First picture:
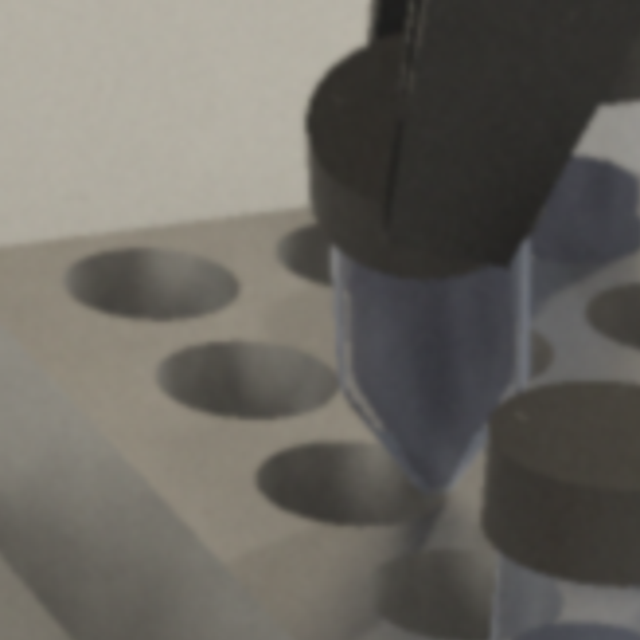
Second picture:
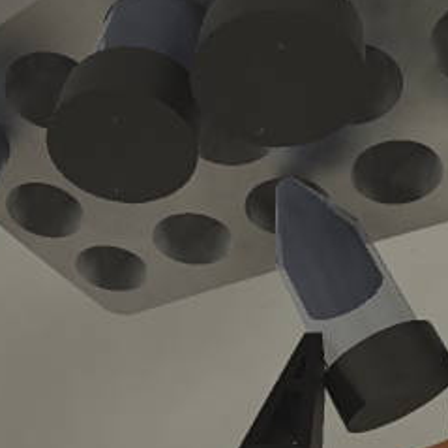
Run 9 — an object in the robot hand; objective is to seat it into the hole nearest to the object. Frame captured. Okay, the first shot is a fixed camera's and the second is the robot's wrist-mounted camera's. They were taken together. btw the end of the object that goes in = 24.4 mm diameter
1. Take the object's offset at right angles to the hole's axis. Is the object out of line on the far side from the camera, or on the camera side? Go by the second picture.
On the camera side, 11.0 mm.

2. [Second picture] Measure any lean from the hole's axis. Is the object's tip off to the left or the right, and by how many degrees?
The left, 24.8°

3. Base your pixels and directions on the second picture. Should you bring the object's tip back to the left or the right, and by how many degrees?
The right, 24.8°

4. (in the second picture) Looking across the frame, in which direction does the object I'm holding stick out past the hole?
To the left.

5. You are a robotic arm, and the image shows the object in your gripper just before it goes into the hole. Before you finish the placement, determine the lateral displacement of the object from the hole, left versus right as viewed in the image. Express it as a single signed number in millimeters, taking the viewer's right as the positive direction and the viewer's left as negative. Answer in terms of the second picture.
-1.0 mm

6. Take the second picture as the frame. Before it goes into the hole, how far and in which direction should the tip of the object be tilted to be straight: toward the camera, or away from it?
3.9° away from the camera
